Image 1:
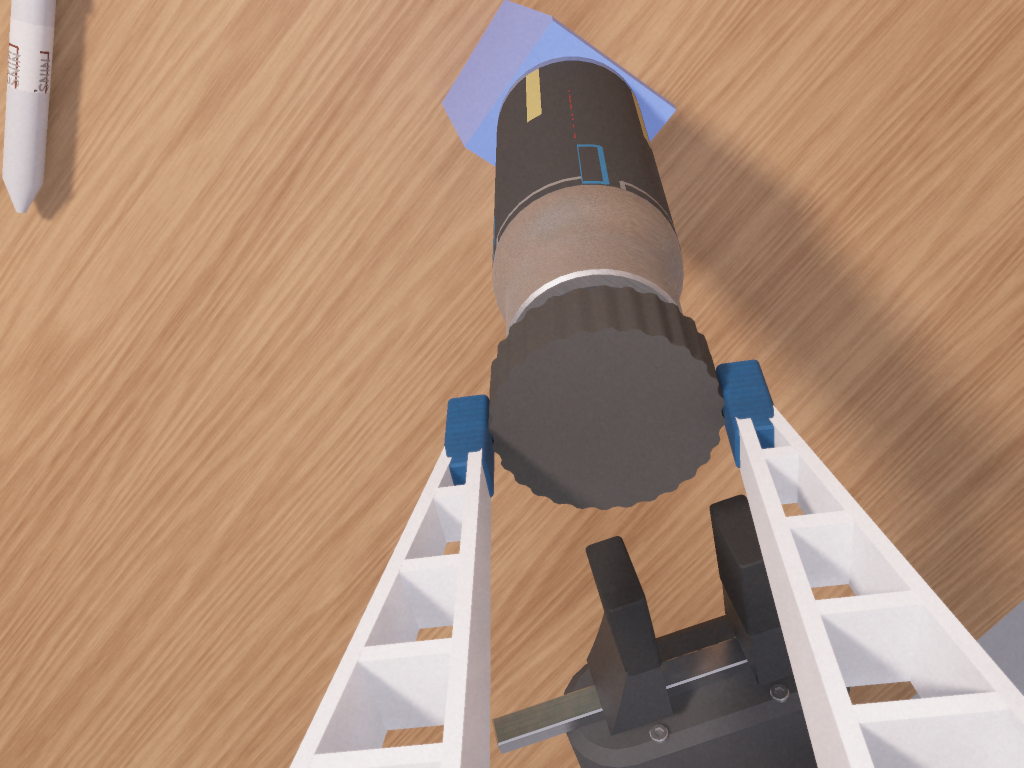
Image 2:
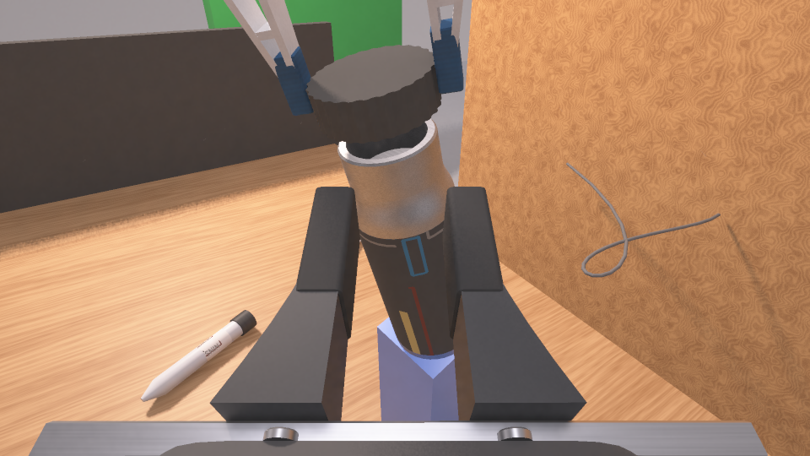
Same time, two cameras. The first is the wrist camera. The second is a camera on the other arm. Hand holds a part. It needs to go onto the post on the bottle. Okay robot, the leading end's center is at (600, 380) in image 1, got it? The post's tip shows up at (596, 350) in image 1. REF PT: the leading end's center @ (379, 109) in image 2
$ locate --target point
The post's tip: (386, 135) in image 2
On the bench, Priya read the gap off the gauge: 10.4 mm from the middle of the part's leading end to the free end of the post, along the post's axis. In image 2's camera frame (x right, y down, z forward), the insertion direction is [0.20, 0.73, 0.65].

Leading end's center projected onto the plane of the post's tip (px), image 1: (597, 350)
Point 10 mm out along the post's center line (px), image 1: (600, 378)
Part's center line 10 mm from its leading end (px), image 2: (372, 82)
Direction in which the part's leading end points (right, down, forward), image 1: [0.00, -0.61, 0.80]
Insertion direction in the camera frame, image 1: [0.00, -0.61, 0.80]
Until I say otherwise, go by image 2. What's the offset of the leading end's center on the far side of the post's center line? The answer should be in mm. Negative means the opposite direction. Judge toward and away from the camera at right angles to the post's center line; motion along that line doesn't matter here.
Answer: 0
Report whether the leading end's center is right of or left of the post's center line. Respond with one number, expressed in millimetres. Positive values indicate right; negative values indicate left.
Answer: 0
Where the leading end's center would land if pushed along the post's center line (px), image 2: (386, 135)
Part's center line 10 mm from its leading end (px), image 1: (604, 411)
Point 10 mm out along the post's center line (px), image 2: (380, 110)
